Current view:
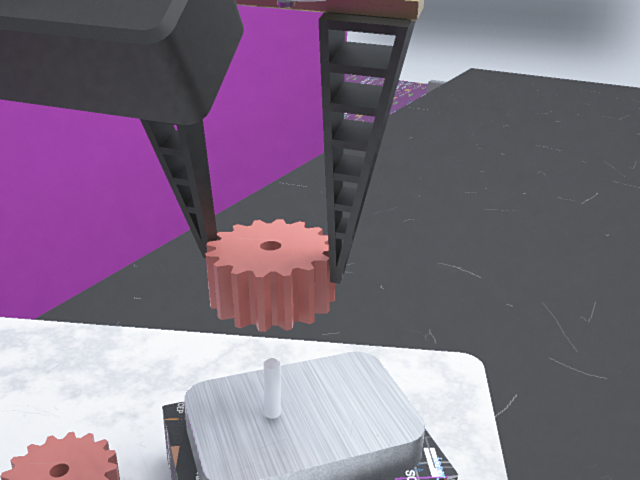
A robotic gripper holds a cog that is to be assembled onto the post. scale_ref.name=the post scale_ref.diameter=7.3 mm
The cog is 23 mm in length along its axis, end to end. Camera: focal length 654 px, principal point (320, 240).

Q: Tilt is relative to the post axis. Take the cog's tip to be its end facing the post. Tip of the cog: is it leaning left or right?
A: Right.
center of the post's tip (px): (271, 361)
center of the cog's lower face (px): (272, 296)
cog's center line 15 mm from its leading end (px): (271, 264)
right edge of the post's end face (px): (277, 360)
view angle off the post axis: 54°
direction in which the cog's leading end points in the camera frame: [0.00, 0.90, 0.44]
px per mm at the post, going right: 2.3
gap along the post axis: 32 mm
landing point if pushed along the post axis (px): (273, 361)
